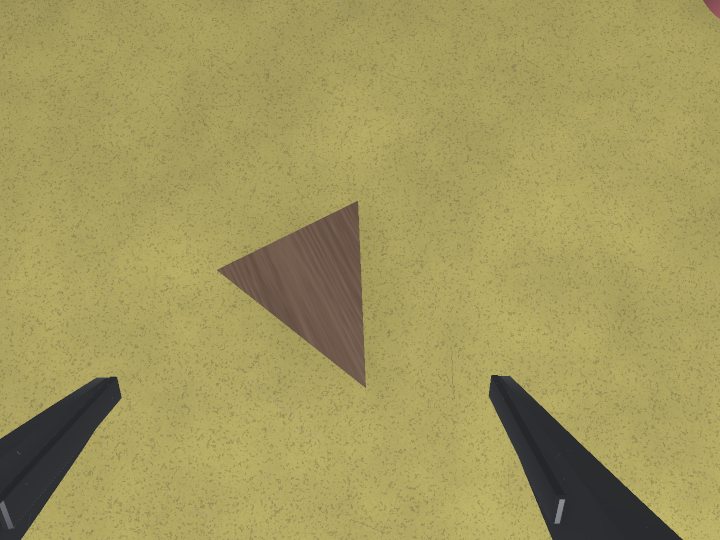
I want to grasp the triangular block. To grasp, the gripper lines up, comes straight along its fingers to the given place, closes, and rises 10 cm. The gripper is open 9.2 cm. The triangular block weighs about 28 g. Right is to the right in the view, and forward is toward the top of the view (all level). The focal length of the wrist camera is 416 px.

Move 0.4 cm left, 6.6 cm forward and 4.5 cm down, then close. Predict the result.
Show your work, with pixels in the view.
Open fingertips: [191, 195] and [431, 196]
Their height above the table: 3.3 cm
Way in: clear.
Between the pads: nothing. They close 1.9 cm to the side of it.
Answer: The fingers miss it, and close on air.

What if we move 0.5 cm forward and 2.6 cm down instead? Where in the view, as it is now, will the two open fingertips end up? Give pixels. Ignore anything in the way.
[168, 360] and [461, 359]

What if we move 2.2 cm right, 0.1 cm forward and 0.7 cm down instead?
[216, 379] and [560, 378]

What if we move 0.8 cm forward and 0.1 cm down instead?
[124, 354] and [486, 353]

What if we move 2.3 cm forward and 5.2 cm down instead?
[202, 310] and [442, 310]

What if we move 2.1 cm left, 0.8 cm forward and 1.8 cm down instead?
[83, 353] and [396, 352]

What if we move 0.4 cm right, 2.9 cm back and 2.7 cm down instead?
[171, 478] and [477, 475]
